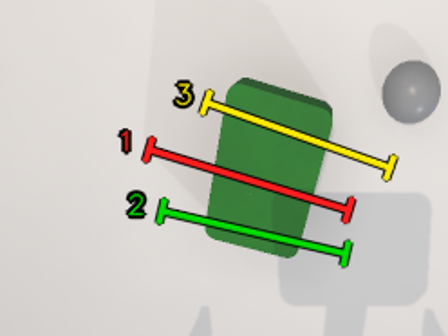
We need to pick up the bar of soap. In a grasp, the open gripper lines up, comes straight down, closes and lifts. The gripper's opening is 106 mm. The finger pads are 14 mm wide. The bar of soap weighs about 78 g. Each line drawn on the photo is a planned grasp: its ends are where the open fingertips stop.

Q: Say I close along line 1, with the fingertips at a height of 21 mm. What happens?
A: It's held firmly, and lifts cleanly.
